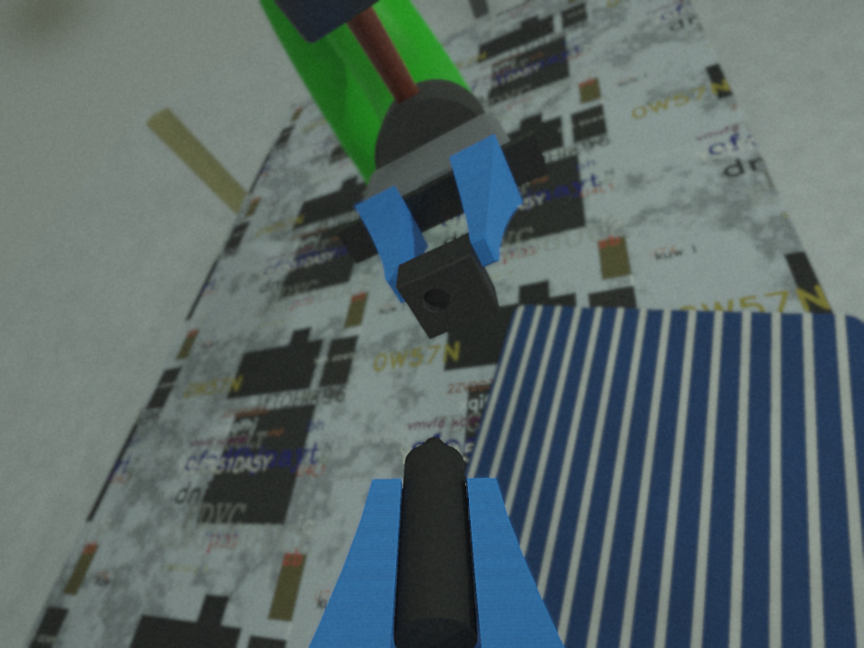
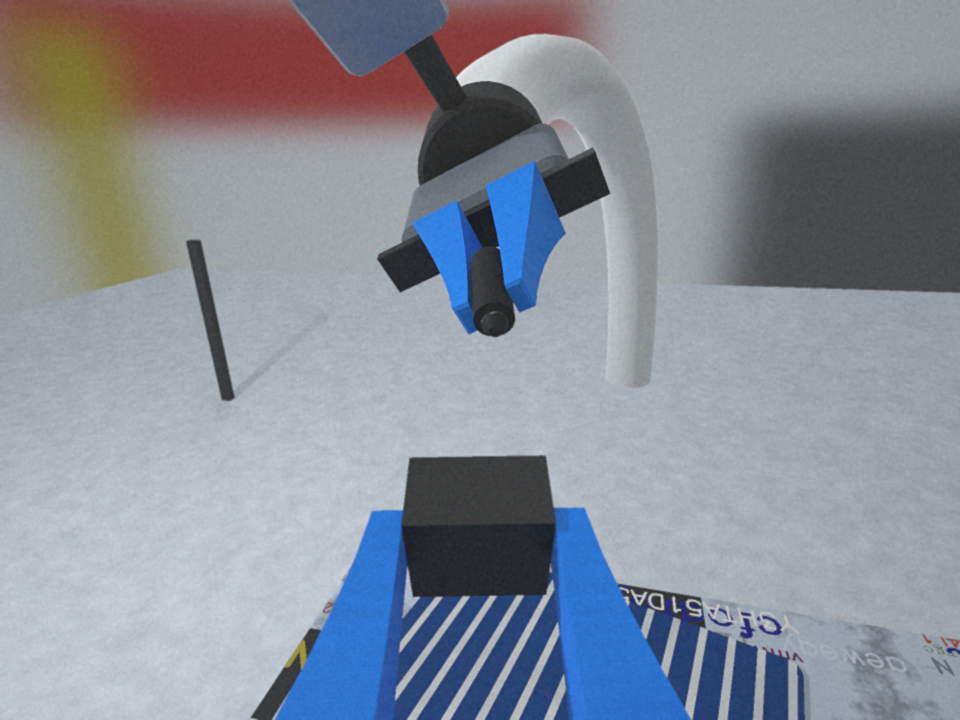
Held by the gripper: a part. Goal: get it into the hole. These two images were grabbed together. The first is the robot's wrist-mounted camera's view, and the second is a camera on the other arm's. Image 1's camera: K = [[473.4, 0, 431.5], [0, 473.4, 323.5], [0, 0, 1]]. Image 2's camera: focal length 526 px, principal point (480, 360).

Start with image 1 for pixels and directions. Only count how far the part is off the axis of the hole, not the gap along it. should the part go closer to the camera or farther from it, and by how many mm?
closer to the camera, 2 mm
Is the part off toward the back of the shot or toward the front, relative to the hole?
Toward the back
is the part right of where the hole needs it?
no
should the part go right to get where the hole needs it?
yes
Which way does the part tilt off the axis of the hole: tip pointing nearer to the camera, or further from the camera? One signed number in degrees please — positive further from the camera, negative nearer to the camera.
3
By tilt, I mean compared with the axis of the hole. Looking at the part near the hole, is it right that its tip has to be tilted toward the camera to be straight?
Yes
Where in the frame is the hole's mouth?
(436, 300)
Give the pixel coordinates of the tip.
(434, 443)
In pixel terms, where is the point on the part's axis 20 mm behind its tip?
(434, 521)
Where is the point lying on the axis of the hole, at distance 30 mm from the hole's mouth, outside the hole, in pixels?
(437, 358)
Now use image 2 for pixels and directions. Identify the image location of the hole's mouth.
(496, 486)
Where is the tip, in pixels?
(495, 332)
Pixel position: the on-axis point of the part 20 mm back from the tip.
(491, 294)
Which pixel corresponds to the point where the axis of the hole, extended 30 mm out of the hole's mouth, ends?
(491, 391)
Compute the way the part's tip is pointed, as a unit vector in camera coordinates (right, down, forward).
[0.03, 0.64, -0.76]
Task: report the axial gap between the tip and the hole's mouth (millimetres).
58
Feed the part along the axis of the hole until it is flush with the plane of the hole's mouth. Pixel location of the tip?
(505, 490)
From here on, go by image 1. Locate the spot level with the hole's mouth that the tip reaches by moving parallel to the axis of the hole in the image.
(432, 305)
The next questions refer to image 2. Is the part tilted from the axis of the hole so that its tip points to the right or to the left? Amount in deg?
1 degree right
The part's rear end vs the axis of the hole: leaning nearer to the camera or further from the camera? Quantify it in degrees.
3 degrees nearer
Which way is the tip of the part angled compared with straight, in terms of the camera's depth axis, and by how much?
Away from the camera, 3°
